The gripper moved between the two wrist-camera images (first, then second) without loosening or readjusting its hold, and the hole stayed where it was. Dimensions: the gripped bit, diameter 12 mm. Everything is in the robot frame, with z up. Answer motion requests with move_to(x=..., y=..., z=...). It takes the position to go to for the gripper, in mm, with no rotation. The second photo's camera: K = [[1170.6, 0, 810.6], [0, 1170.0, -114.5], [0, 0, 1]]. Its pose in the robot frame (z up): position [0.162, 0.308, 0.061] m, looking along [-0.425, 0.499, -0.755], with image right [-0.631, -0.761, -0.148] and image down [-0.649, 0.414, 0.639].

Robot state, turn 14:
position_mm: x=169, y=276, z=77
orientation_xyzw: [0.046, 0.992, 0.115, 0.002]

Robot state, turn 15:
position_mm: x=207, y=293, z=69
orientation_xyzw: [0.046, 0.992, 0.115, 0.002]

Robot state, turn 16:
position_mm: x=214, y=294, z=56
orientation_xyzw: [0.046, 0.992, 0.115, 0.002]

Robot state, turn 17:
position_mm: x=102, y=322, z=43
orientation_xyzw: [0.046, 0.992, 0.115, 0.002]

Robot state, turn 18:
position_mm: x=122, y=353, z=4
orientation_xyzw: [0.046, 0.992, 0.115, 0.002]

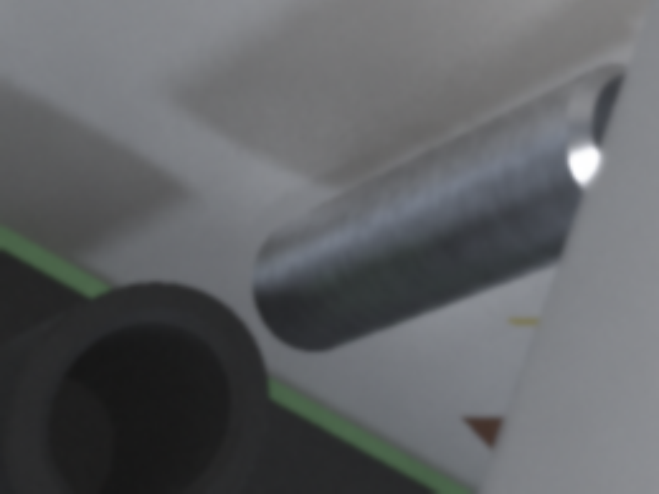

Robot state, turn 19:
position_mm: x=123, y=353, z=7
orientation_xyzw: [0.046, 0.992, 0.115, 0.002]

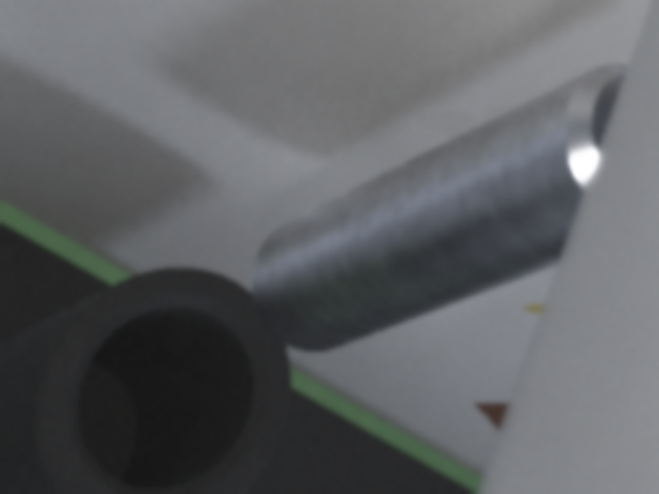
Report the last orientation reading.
[0.046, 0.992, 0.115, 0.002]
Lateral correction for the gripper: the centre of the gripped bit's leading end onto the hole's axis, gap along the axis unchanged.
move_to(x=125, y=353, z=15)
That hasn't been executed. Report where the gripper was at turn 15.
x=207, y=293, z=69
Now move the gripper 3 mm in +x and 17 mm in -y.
move_to(x=126, y=336, z=7)
